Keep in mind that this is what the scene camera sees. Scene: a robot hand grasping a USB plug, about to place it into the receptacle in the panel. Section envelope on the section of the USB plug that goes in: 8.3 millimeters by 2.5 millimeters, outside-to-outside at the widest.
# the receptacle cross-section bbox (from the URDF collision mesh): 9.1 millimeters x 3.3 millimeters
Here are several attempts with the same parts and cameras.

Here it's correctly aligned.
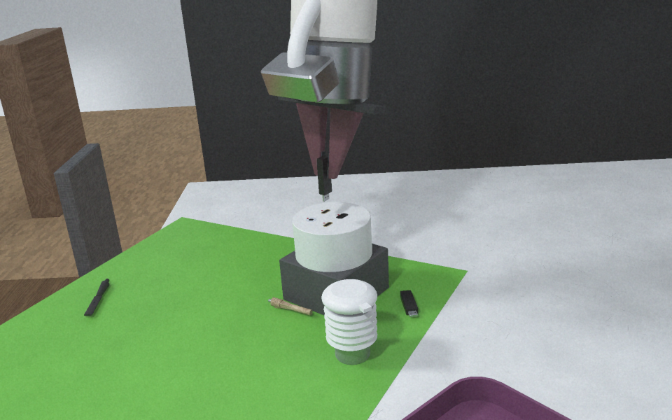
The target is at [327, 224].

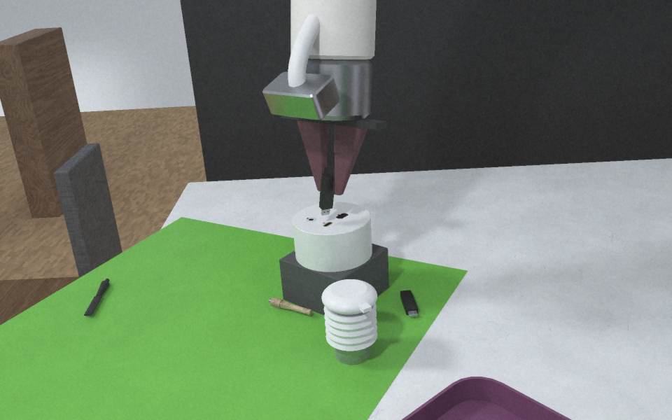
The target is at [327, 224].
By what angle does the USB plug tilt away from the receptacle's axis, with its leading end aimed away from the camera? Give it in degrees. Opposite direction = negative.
4
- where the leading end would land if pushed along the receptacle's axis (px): [326, 223]
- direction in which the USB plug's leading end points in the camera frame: [-0.08, 0.88, 0.47]
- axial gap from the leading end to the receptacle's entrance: 9.7 mm

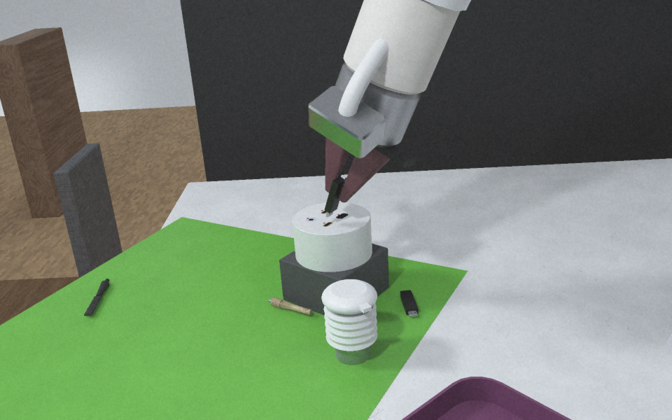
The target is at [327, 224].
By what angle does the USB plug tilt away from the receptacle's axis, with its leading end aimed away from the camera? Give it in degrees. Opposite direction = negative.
16
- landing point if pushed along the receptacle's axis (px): [329, 224]
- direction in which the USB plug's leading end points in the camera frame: [-0.22, 0.76, 0.61]
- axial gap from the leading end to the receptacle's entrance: 9.7 mm

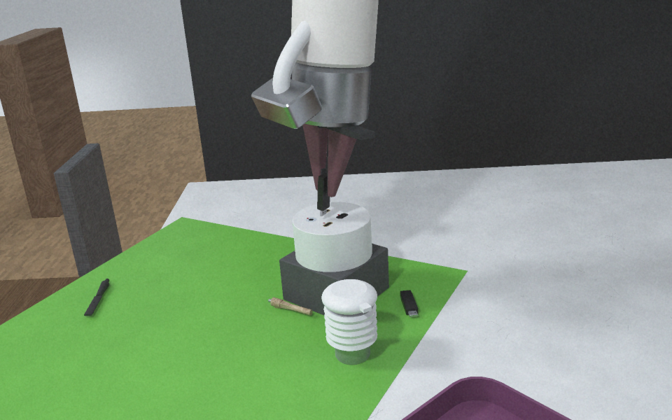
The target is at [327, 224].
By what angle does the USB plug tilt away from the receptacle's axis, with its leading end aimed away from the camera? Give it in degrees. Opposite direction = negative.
5
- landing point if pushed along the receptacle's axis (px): [323, 219]
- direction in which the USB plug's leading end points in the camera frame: [-0.04, 0.88, 0.48]
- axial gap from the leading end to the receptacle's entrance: 5.2 mm

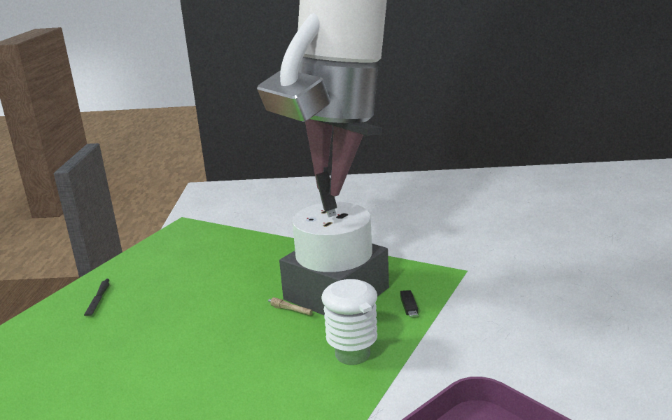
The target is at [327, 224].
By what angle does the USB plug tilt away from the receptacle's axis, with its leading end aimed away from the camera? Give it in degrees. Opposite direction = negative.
-7
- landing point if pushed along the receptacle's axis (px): [333, 226]
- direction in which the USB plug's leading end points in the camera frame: [0.22, 0.93, 0.28]
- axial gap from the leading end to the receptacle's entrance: 10.8 mm

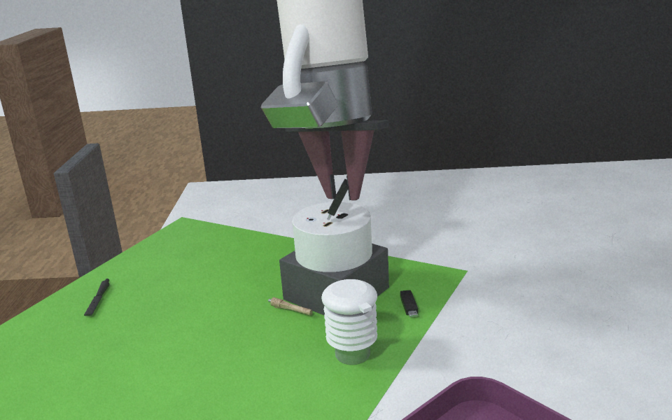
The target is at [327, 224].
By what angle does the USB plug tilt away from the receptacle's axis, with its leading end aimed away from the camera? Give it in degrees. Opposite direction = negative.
9
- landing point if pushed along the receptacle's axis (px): [329, 223]
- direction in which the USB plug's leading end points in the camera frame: [-0.41, 0.78, 0.47]
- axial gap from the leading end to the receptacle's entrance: 5.9 mm

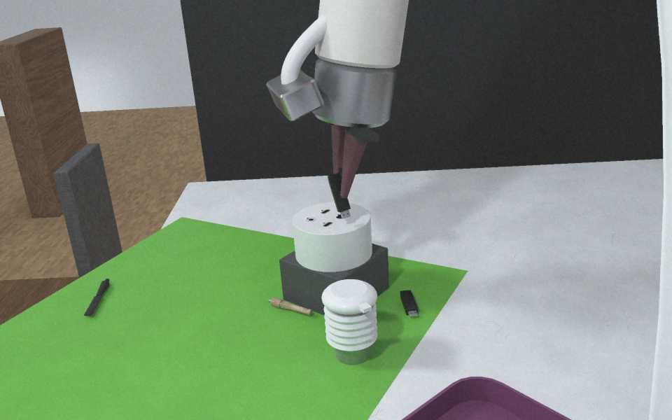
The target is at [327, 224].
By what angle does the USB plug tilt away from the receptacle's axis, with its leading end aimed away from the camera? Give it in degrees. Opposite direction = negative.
-14
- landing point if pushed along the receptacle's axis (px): [346, 226]
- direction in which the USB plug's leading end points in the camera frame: [0.29, 0.94, 0.16]
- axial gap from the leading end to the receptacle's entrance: 9.3 mm

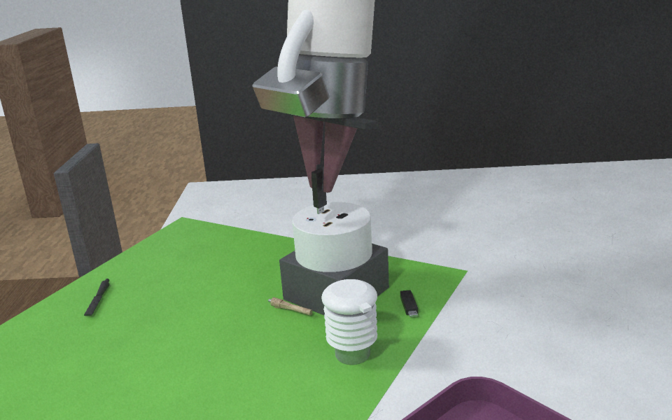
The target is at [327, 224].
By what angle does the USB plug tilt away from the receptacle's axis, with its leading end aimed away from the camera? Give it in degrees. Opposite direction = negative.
2
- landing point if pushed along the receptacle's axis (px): [321, 225]
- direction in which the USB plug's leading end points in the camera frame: [0.05, 0.90, 0.43]
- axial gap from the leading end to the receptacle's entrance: 13.4 mm
